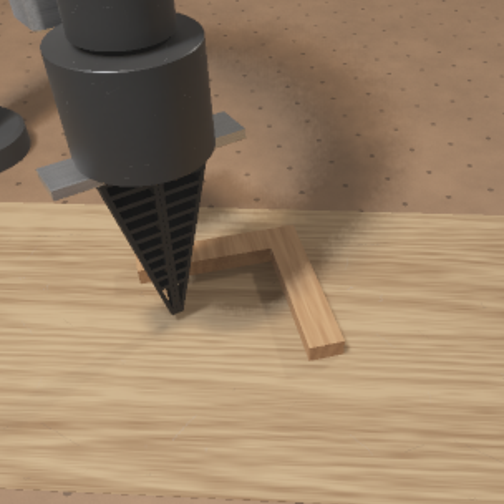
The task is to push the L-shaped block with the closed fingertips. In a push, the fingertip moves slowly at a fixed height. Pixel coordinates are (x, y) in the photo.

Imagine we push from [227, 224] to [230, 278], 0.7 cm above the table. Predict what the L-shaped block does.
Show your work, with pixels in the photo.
In the photo, it goes mostly down.
The center of mass is at [256, 272].
The push's line passes left of the center of mass.
Pushing down, left of the center of mass, turns it counterclockwise.
Answer: It slides, and turns counterclockwise by about 20° (seen from above).
